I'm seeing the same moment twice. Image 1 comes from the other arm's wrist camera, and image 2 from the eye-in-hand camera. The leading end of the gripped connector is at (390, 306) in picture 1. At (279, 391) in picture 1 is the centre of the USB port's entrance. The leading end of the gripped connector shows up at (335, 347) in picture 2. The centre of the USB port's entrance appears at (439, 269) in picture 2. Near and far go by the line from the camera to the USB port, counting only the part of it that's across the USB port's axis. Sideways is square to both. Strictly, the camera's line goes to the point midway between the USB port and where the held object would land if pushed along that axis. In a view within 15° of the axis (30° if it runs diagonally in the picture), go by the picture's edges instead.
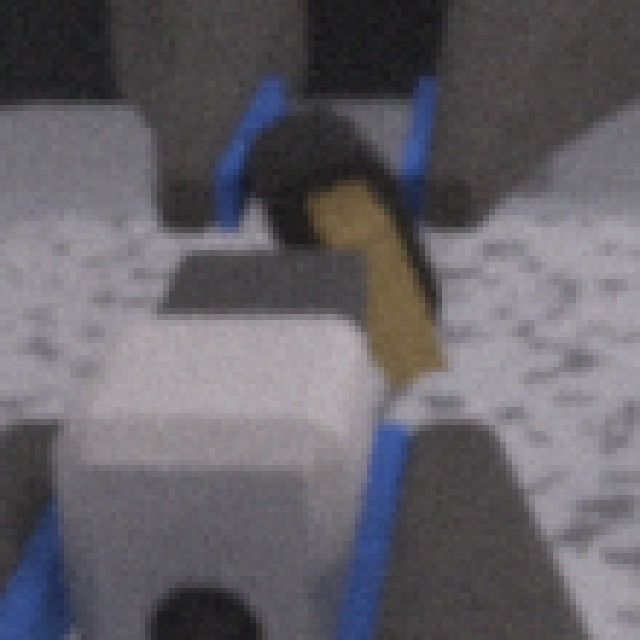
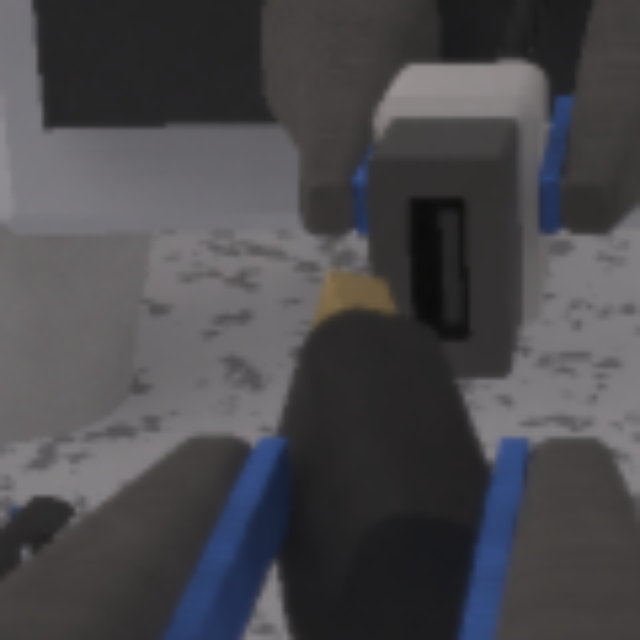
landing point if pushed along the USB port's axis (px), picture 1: (371, 399)
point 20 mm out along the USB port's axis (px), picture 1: (314, 279)
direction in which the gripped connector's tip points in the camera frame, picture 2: [-0.29, -0.40, 0.87]
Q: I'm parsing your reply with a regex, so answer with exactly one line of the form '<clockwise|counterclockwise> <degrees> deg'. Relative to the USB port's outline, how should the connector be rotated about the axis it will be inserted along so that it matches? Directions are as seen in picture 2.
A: counterclockwise 20 deg
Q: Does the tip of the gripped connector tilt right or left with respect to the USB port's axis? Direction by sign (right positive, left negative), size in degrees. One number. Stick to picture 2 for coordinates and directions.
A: -16
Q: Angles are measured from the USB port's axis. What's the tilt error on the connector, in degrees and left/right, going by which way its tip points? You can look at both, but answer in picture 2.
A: 16° left
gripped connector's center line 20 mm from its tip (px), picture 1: (342, 233)
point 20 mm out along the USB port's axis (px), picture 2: (405, 362)
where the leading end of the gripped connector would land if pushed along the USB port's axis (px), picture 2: (368, 275)
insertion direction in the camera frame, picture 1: [0.00, 0.38, -0.92]
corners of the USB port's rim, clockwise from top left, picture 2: (406, 197), (465, 196), (471, 340), (413, 340)
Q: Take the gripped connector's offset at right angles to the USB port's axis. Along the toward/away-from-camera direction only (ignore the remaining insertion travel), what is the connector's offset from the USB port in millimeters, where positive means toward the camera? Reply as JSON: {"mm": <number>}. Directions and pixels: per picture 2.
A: {"mm": -3}
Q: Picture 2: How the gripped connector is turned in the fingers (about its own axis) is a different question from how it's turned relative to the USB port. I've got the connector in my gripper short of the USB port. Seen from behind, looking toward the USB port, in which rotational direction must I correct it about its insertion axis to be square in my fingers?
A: Counter-clockwise
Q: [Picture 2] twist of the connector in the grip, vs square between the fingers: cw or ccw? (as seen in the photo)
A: cw
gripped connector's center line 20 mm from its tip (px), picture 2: (368, 477)
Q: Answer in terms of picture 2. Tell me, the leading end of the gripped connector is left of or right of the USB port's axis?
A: left
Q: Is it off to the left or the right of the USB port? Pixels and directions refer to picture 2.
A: left
